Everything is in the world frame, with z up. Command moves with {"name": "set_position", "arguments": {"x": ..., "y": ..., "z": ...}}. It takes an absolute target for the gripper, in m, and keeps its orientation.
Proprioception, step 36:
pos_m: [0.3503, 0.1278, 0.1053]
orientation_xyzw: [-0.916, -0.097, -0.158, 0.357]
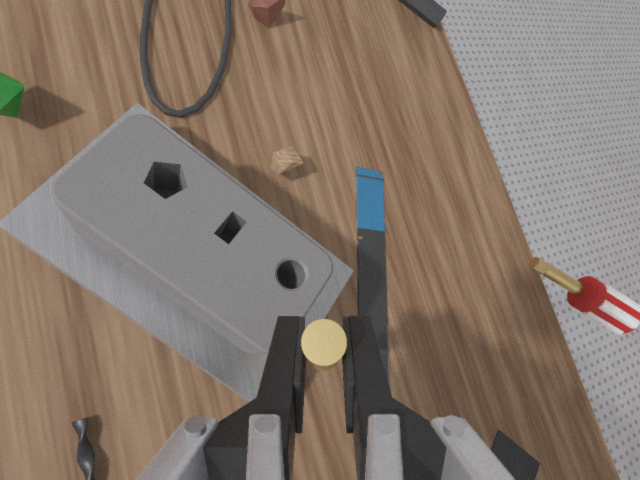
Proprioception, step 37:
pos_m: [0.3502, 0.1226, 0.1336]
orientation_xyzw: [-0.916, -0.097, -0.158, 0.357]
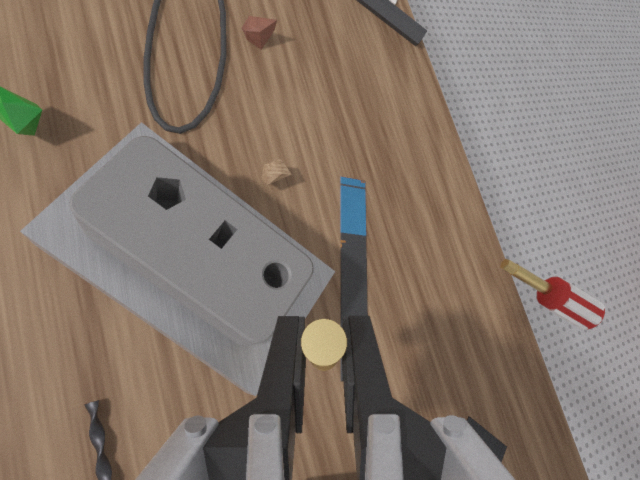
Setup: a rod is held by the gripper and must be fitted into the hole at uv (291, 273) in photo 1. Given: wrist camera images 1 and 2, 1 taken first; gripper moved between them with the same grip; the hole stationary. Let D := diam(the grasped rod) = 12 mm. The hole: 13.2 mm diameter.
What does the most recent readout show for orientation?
[-0.916, -0.097, -0.158, 0.357]

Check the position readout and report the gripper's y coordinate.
0.1226 m
